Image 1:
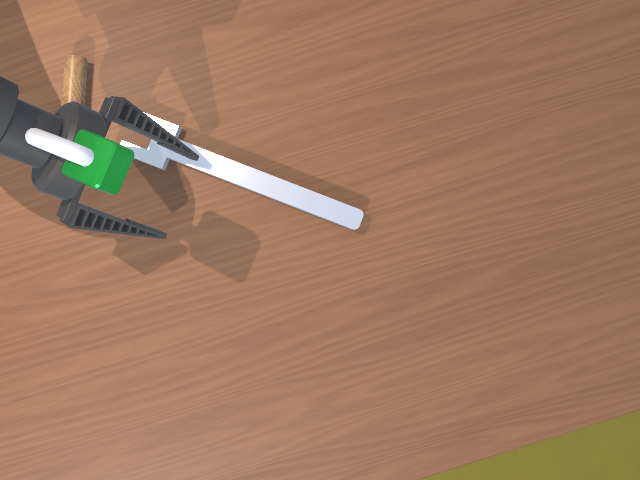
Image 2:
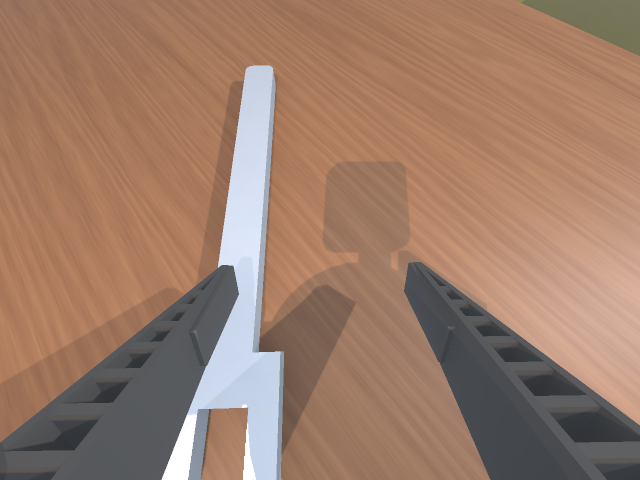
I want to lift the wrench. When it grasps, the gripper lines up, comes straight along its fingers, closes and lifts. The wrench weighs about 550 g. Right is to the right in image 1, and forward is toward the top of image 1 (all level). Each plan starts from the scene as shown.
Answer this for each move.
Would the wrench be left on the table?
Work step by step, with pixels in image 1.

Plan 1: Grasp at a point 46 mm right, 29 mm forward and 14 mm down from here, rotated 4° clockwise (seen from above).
Open fingertips: (212, 201) and (245, 133)
Their height above the table: 11 mm
Way in: clear.
The fingers overlap it by 10 mm from their tips.
Width at the pads: 20 mm
Once gripped, the pads press on it about 5° from head-on.
Weight: about 550 g
Center of mass: (233, 172)
The pads can hold that.
Answer: No

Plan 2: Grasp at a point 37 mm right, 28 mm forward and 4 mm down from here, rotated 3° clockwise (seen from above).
Open fingertips: (201, 202) and (235, 133)
Their height above the table: 22 mm
Way in: clear.
Between the pads: nothing. They close 5 mm to the side of it.
Answer: Yes
